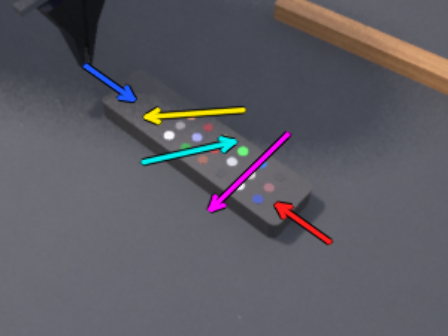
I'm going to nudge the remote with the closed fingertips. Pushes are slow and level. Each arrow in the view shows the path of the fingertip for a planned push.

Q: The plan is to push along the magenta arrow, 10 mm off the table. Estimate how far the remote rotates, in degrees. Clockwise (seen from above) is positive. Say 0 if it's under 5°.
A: 37
